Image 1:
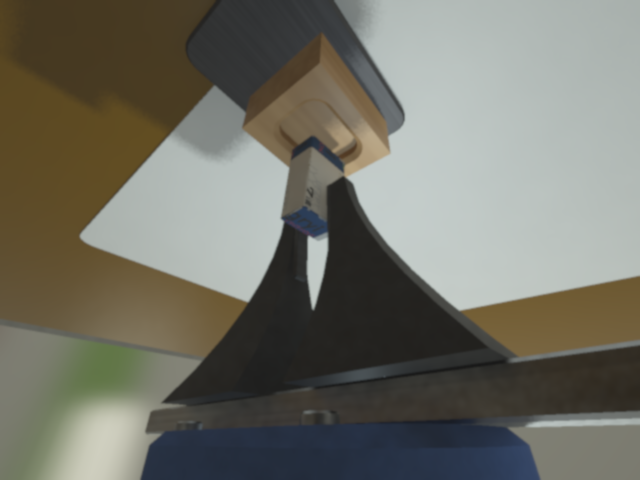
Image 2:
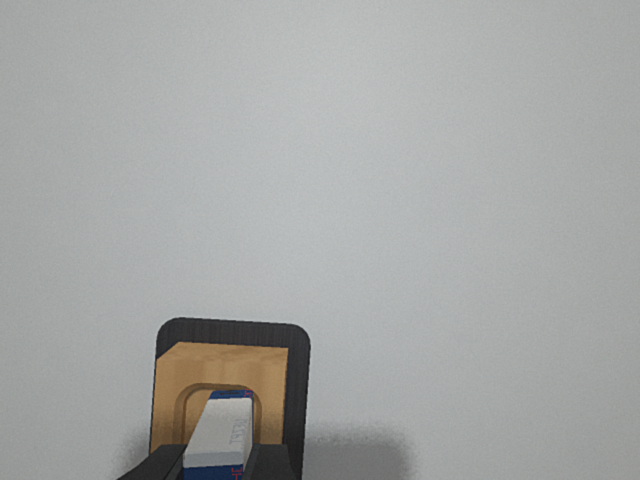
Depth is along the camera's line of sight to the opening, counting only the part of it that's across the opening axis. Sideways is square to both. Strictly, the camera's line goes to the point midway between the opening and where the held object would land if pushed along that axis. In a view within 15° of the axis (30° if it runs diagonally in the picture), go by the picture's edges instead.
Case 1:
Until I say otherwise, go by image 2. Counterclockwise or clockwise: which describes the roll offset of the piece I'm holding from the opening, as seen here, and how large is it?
Counterclockwise, 4°.

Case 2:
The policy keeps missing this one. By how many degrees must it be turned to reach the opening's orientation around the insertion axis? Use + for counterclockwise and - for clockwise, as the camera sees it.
-4°

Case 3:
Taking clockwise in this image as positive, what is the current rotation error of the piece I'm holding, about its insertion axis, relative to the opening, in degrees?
-4°

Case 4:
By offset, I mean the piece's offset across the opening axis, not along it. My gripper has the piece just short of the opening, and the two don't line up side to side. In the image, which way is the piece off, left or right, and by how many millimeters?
Right, 1.9 mm

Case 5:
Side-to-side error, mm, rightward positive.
1.9 mm

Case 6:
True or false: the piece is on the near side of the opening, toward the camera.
True

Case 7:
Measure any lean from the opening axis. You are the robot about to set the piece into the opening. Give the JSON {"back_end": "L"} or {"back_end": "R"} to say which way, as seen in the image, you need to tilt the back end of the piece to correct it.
{"back_end": "L"}
